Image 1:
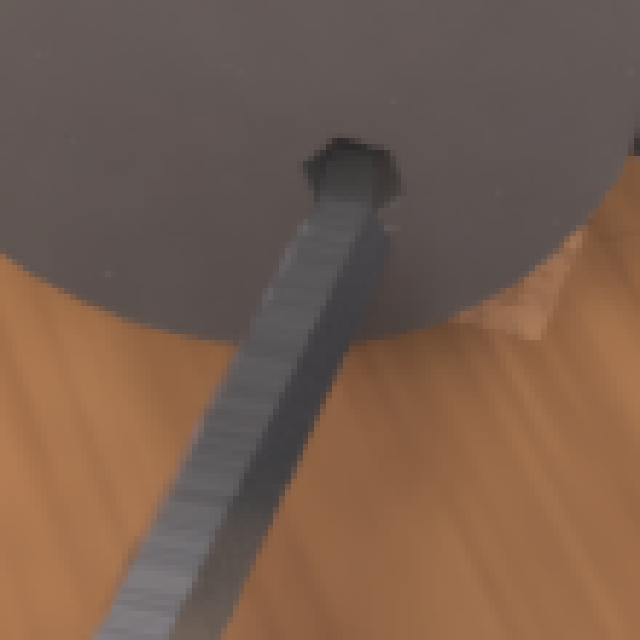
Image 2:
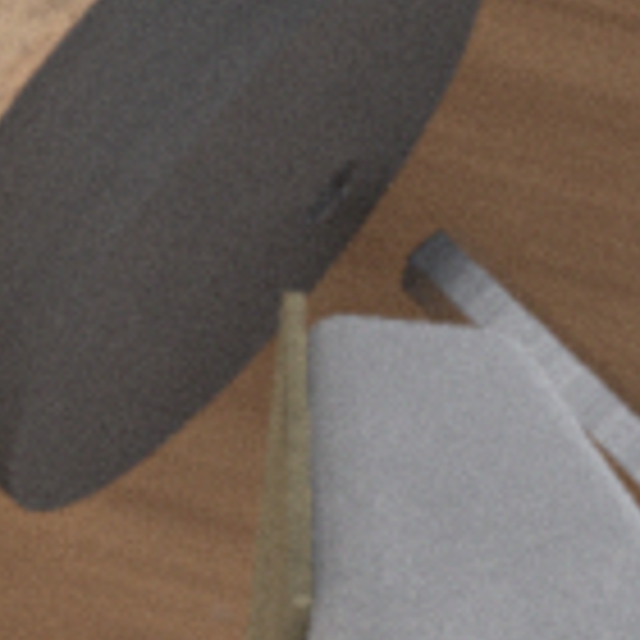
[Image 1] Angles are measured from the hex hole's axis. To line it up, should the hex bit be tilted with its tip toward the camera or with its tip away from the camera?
Tilt it 8° with its tip toward the camera.

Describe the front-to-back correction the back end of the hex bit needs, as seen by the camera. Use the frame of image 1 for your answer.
Leaning away from the camera

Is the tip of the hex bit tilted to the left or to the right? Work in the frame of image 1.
The tip is tilted to the right.

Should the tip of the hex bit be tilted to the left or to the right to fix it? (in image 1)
The tip should be tilted to the left.

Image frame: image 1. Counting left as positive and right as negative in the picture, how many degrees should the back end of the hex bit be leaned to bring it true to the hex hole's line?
-8°

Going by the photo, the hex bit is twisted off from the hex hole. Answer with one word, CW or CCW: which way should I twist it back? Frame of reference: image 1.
CW

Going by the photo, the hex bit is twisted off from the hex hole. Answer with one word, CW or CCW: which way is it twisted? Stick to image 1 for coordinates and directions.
CCW

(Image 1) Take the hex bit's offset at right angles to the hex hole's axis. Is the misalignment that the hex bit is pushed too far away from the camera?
No

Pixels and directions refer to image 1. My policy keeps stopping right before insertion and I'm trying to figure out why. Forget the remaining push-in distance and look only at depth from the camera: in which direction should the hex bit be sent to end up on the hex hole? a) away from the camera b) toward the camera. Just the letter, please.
a
